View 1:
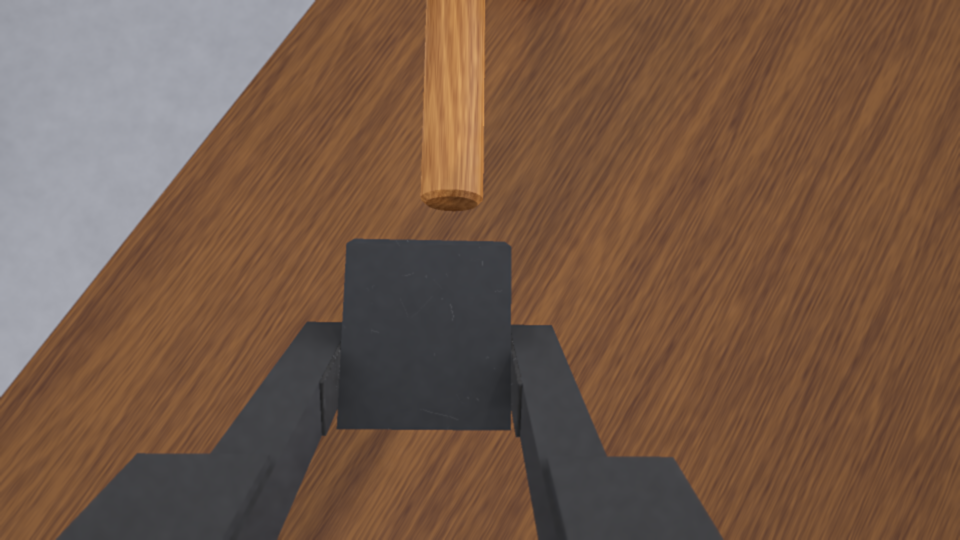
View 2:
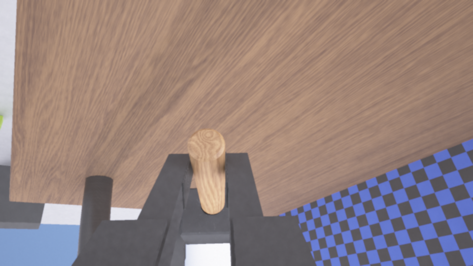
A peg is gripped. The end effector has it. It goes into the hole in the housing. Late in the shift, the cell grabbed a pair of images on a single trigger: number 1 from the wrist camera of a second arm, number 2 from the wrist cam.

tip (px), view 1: (451, 204)
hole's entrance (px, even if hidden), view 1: (445, 258)
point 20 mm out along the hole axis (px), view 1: (447, 197)
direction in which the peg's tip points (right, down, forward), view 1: [-0.01, 0.98, -0.18]
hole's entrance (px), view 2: (211, 203)
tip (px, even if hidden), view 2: (212, 202)
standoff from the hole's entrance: 16 mm
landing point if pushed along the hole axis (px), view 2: (213, 208)
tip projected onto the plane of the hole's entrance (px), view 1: (450, 255)
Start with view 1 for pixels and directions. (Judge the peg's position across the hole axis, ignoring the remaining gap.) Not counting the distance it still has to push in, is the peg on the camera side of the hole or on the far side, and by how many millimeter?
On the camera side, 5 mm.
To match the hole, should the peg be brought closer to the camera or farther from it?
Farther
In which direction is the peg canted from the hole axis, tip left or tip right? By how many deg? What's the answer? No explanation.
0.0 degrees
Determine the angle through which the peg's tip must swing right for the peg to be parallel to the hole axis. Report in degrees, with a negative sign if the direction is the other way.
0.0
